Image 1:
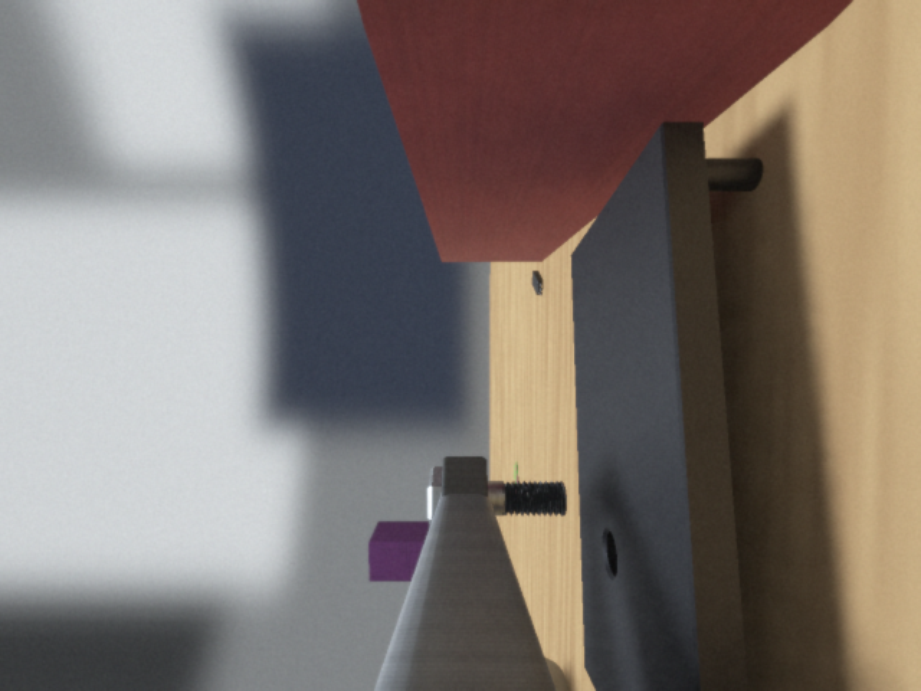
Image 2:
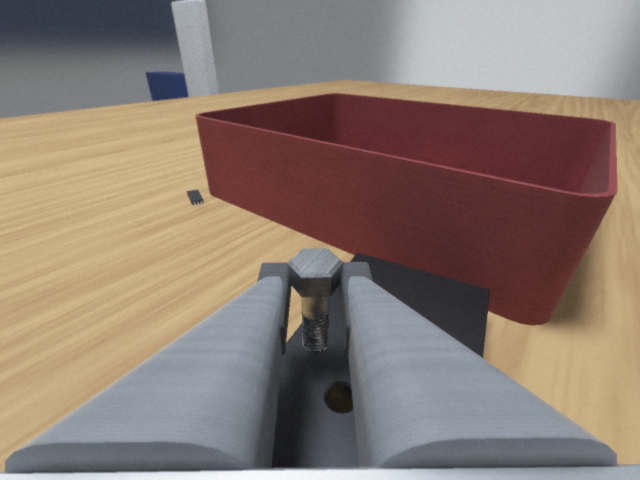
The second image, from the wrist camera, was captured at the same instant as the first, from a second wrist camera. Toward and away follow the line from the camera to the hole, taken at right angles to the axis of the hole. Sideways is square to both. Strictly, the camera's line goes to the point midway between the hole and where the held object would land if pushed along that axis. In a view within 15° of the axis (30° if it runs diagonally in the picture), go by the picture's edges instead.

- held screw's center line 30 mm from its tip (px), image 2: (315, 262)
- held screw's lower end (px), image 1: (563, 498)
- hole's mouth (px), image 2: (341, 396)
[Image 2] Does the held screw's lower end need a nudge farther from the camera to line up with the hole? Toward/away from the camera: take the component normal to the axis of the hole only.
no
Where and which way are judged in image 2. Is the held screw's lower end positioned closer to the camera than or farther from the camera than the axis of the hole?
farther
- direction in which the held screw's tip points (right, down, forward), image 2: [-0.01, 0.86, 0.52]
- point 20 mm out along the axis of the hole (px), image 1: (510, 552)
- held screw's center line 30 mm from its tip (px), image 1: (434, 498)
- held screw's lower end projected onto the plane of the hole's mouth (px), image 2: (315, 357)
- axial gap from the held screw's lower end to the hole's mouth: 6 mm
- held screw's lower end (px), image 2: (315, 343)
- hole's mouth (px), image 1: (609, 553)
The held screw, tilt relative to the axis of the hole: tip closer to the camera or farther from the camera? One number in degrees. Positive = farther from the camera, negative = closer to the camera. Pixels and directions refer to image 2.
0
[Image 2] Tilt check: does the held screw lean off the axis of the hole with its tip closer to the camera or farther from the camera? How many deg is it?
0 degrees
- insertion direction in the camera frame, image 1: [1.00, 0.00, -0.01]
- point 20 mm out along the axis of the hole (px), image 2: (344, 347)
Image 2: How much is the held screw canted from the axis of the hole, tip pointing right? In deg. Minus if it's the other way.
0
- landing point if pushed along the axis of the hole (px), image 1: (590, 498)
